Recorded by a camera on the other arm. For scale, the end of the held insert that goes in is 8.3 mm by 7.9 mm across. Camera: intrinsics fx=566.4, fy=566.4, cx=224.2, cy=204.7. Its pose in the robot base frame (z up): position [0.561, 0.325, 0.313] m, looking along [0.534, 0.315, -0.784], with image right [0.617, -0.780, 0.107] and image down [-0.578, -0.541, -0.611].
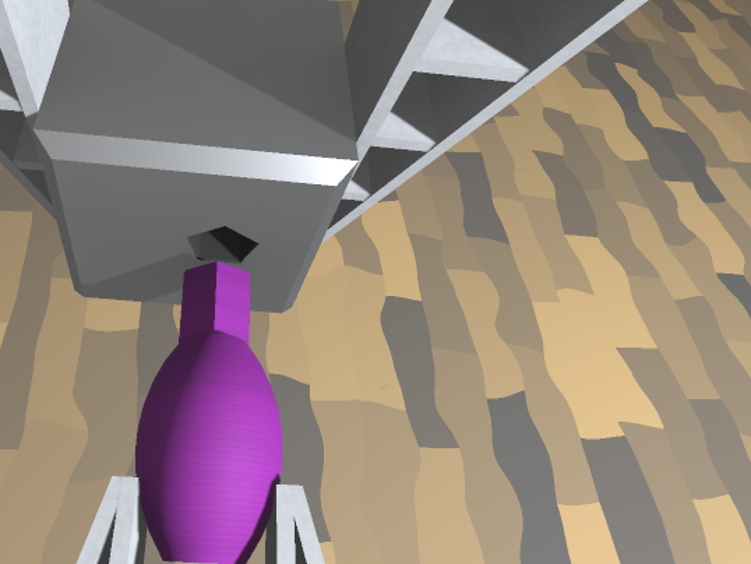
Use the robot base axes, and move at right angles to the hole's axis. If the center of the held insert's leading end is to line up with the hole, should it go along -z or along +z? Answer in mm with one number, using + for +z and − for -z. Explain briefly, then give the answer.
Move right ≈ 0.4 mm, along [0.59, -0.81, 0.07]
Move to the far side ≈ -3.2 mm, along [0.08, -0.03, -1.00]
z: 0.4 × 0.07 + -3.2 × -1.0 = 3.2 mm
Answer: +3.2
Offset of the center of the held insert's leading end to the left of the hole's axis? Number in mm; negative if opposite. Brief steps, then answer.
Leading end at [217, 275], hole at [221, 246]
Gap along the axis ≈ 2.4 mm
Pushed straight in, it lands at [218, 259]
Its miss has a component of 2.8 px left
Scale that way ≈ 7.79 px/mm
Offset = 2.8 / 7.79 = 0.4 mm
Answer: +0.4
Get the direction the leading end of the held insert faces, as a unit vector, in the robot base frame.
[0.79, 0.60, 0.11]
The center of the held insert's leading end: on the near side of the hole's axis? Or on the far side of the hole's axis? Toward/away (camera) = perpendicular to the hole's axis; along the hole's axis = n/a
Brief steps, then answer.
Leading end at [217, 275], hole at [221, 246]
Gap along the axis ≈ 2.4 mm
Pushed straight in, it lands at [218, 259]
Its miss has a component of 12.8 px to the far side
Scale that way ≈ 3.98 px/mm
Offset = 12.8 / 3.98 = 3.2 mm
Answer: Far side
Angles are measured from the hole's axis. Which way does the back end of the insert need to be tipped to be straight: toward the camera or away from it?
The back end needs to be tipped toward the camera.
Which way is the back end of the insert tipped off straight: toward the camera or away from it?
The back end is tipped away from the camera.
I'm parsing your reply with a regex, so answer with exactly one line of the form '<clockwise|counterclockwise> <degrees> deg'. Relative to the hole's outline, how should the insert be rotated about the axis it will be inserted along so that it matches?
clockwise 5 deg
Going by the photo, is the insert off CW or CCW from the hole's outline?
It's off 5° CCW.
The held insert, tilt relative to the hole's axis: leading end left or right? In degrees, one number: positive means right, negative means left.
-1
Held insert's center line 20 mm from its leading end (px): [209, 442]
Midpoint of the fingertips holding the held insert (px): [207, 491]
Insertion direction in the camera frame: [0.04, -0.81, 0.58]
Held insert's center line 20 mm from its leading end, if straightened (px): [207, 439]
